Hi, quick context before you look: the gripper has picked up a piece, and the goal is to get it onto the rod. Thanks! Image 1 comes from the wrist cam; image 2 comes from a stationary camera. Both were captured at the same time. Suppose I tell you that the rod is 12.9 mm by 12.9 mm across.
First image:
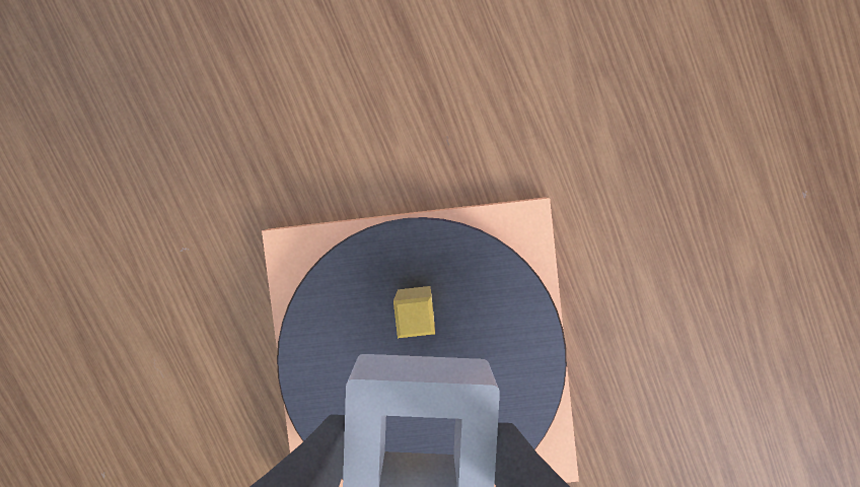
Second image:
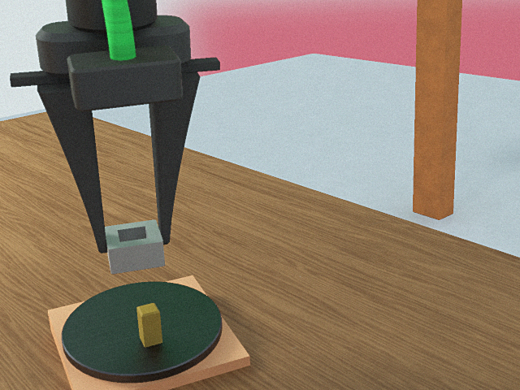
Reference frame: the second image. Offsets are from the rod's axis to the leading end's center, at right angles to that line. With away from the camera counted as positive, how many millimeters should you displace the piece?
-22.4 mm
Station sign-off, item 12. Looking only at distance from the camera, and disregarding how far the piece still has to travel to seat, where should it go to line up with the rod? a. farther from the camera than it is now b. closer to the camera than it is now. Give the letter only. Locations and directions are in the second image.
b
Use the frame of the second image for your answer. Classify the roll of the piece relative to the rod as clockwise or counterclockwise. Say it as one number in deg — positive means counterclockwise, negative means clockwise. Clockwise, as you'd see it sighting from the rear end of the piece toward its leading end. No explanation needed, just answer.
-9
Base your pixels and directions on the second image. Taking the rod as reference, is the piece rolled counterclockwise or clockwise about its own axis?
clockwise
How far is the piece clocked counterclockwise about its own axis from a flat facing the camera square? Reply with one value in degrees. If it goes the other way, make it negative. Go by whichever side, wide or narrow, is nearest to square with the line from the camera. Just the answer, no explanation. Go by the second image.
3
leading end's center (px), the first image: [420, 419]
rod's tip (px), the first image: [414, 318]
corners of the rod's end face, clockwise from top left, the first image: [397, 304], [427, 301], [431, 331], [400, 335]
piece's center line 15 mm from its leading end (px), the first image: [420, 447]
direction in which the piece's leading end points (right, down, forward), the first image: [0.00, -0.08, 1.00]
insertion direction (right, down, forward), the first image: [0.01, -0.04, 1.00]
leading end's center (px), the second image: [135, 258]
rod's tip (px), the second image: [148, 308]
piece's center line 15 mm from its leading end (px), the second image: [133, 239]
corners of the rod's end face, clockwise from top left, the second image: [138, 306], [153, 302], [157, 310], [142, 314]
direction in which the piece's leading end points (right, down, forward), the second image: [0.03, 0.92, 0.39]
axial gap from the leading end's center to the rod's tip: 27.8 mm
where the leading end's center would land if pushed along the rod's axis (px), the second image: [138, 291]
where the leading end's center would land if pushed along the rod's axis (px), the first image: [421, 384]
